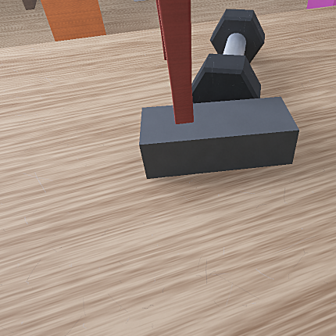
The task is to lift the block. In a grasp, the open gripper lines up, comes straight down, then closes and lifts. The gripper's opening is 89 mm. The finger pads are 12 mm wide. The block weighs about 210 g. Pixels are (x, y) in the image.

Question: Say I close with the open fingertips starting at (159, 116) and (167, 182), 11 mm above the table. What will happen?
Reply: It's held firmly, and lifts cleanly.
